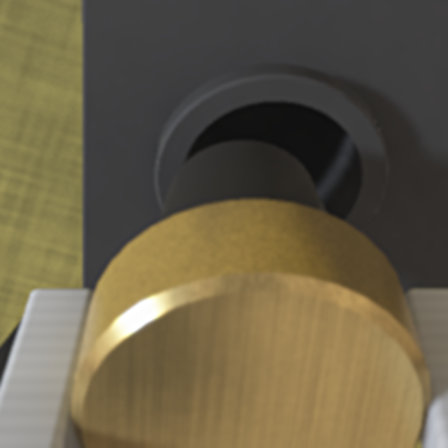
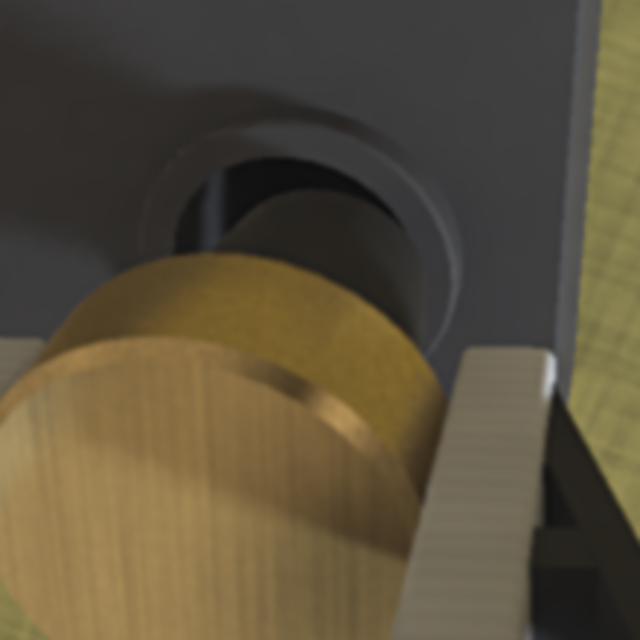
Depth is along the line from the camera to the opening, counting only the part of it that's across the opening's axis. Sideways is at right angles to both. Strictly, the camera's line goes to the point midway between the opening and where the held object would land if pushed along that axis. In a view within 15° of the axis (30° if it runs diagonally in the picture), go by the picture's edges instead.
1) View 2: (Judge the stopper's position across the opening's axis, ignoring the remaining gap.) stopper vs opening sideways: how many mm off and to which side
3.1 mm, right
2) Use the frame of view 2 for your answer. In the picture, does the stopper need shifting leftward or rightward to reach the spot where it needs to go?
It needs shifting leftward.
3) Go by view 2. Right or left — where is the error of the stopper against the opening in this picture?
Right
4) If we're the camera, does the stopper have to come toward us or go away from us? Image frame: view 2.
away from us
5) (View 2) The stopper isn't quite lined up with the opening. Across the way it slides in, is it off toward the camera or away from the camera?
toward
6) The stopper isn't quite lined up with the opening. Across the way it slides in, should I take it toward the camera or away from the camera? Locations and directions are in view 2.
away
